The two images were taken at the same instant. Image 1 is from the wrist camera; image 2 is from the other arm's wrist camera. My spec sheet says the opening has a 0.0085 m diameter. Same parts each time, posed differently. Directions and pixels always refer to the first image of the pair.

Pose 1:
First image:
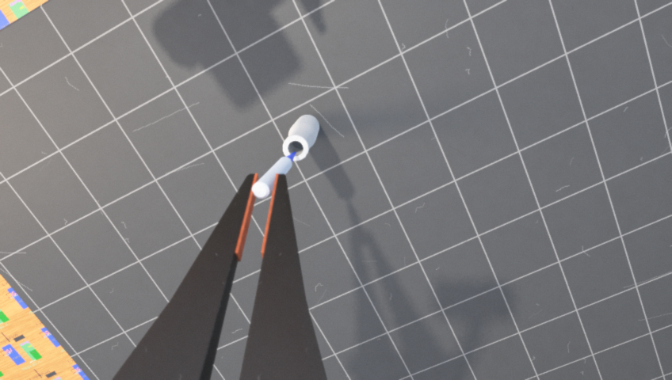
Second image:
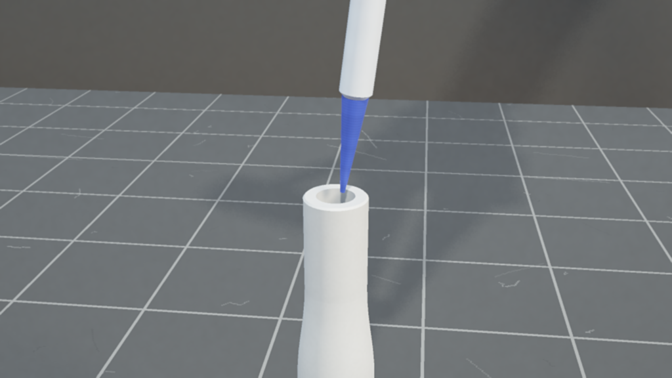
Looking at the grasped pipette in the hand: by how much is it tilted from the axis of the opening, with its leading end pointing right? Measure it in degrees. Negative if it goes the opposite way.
7
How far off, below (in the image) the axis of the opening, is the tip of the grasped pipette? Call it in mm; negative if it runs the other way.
2.3
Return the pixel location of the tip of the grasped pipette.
(295, 152)

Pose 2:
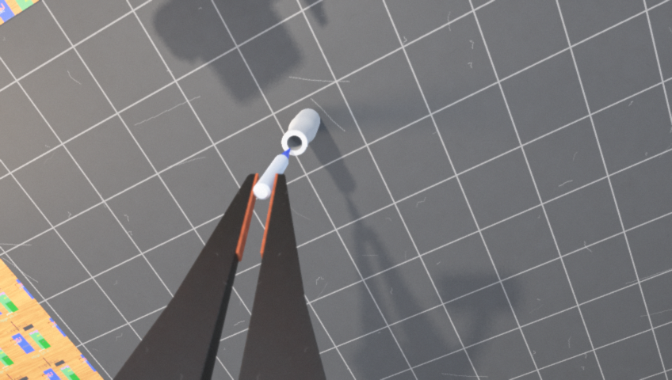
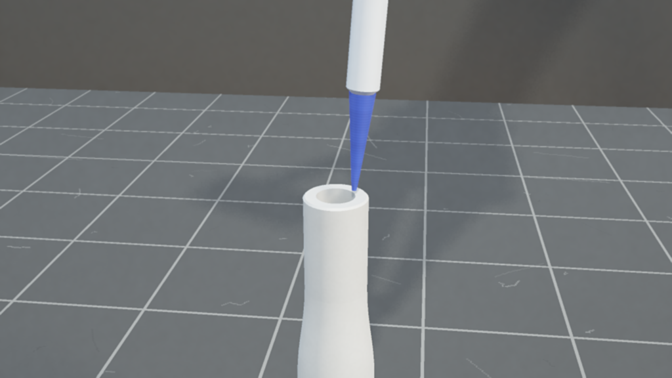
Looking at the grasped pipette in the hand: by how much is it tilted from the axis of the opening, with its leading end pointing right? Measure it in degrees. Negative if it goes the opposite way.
3
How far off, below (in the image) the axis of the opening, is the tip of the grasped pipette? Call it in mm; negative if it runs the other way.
3.1
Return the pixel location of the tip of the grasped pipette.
(289, 148)
